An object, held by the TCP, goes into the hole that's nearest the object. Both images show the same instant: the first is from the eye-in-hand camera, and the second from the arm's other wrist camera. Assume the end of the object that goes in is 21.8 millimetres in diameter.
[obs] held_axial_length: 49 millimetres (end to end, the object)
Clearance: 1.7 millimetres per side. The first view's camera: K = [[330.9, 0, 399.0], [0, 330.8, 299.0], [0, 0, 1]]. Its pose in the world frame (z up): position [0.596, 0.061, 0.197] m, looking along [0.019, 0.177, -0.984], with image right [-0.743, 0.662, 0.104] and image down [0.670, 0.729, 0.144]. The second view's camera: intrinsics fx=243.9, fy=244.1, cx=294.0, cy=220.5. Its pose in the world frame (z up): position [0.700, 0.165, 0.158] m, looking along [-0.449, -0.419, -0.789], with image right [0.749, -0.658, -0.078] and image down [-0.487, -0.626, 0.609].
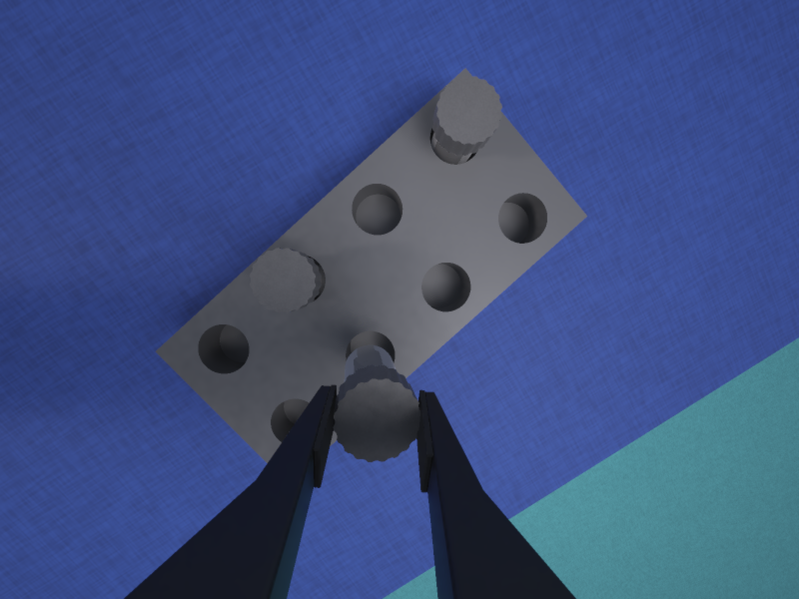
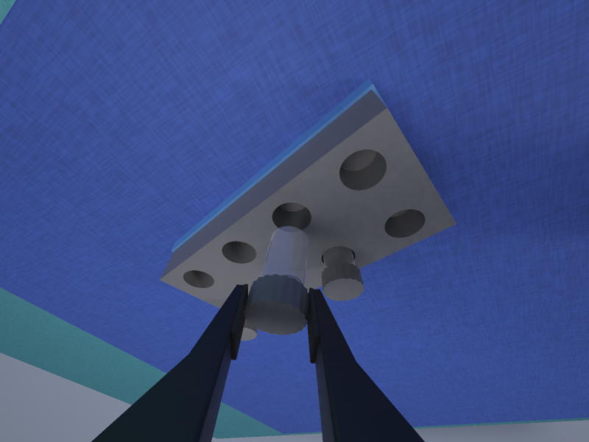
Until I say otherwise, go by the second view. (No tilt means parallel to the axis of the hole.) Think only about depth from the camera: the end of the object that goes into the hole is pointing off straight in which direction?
Away from the camera

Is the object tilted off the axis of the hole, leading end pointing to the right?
yes

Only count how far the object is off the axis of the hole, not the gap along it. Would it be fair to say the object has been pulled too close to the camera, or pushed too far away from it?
pulled

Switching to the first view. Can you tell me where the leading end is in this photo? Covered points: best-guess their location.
(369, 367)

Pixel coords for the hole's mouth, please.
(370, 355)

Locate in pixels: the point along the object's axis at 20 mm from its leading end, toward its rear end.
(372, 384)

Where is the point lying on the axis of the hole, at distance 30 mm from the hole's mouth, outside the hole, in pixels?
(367, 372)

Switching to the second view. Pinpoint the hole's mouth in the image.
(291, 218)

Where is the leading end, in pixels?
(290, 239)

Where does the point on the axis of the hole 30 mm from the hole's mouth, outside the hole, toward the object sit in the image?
(290, 254)

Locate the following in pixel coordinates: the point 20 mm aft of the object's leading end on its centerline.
(285, 265)

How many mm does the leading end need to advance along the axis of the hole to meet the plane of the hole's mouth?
19.9 mm

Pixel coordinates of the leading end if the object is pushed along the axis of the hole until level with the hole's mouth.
(291, 217)

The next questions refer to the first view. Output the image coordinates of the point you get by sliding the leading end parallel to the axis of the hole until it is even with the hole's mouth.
(371, 357)

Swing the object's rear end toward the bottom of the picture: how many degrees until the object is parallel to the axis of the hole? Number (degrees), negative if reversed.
-3
